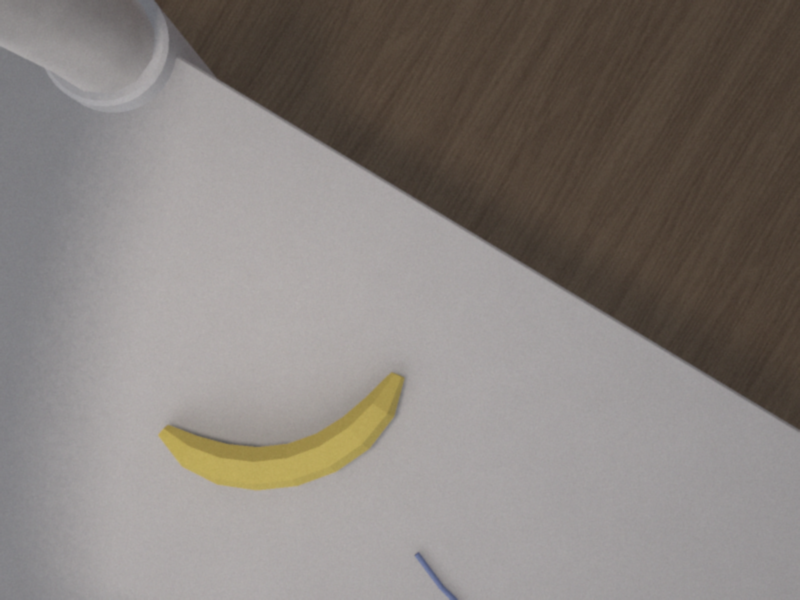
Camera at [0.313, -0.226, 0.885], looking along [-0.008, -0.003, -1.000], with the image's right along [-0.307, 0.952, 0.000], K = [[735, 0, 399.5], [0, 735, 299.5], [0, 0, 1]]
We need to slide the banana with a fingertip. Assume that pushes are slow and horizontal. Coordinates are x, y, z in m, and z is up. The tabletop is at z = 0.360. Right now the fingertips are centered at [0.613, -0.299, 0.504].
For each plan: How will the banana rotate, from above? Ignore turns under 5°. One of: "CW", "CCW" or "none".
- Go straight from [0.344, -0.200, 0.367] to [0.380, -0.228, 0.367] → none
